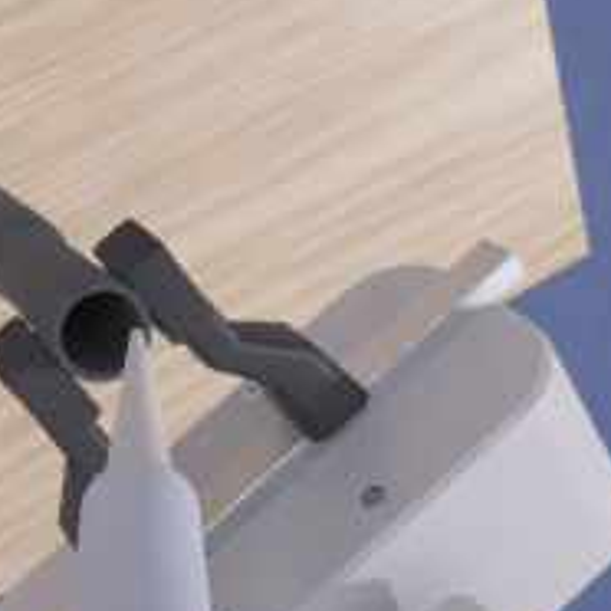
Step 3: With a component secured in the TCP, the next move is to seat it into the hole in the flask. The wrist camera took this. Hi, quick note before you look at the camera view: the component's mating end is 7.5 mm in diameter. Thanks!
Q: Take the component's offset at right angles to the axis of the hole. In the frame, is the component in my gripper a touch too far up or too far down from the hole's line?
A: up
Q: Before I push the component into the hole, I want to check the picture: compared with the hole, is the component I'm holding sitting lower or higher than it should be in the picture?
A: higher
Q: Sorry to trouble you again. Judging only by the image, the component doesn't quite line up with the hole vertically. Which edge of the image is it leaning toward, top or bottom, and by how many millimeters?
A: Top, 5 mm
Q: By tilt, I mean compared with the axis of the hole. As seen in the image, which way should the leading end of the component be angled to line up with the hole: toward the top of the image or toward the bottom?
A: bottom
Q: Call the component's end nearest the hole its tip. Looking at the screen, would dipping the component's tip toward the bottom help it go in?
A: Yes
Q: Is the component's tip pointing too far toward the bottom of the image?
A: No
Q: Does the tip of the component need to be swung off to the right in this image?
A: No.
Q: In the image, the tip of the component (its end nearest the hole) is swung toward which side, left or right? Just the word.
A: right
